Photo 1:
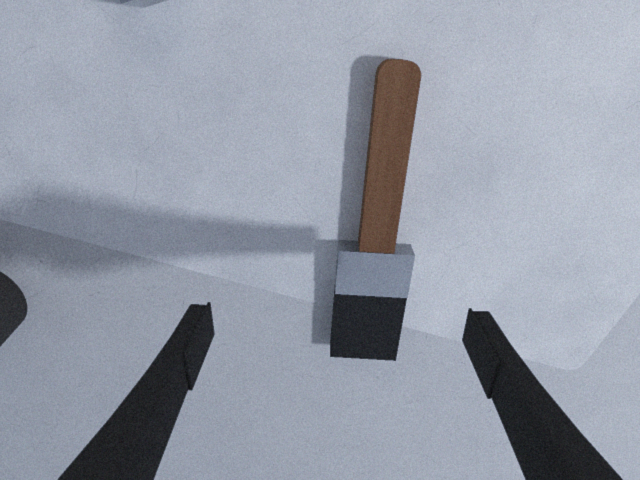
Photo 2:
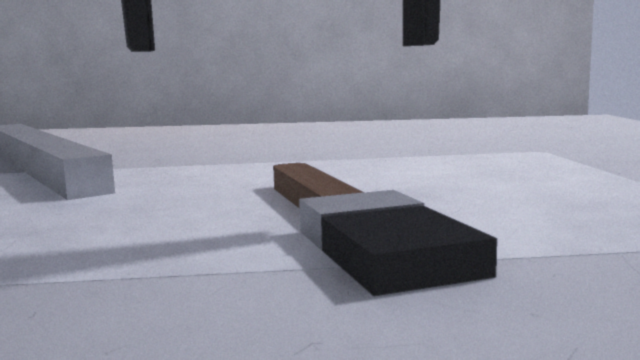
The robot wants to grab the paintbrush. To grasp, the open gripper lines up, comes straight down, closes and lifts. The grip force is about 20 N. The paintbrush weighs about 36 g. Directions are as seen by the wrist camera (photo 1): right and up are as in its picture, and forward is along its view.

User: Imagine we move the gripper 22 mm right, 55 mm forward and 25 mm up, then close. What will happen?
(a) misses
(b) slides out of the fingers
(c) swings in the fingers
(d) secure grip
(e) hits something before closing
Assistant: d
